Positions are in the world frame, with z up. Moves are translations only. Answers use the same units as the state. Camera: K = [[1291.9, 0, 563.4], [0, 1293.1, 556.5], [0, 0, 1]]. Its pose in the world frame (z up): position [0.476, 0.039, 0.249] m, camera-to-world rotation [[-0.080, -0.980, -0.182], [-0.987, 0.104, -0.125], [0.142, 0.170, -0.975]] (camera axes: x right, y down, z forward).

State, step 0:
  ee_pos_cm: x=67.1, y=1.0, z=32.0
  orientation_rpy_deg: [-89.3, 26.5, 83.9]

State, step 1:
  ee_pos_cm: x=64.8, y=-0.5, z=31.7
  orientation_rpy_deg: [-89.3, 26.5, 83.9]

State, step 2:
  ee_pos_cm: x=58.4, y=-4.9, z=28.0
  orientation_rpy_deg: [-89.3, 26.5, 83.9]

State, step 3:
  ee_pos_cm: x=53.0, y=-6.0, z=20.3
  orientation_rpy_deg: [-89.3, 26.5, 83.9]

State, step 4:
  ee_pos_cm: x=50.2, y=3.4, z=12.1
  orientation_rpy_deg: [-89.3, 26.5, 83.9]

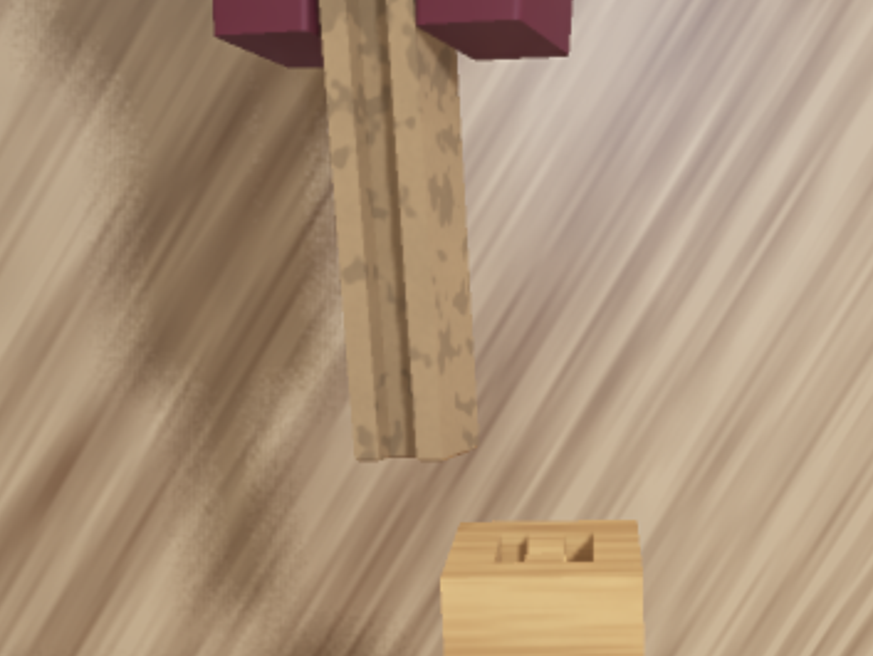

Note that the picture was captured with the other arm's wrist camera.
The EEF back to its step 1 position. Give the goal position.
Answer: x=64.8, y=-0.5, z=31.7
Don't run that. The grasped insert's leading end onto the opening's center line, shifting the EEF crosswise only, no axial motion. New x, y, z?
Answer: x=50.1, y=2.2, z=12.5
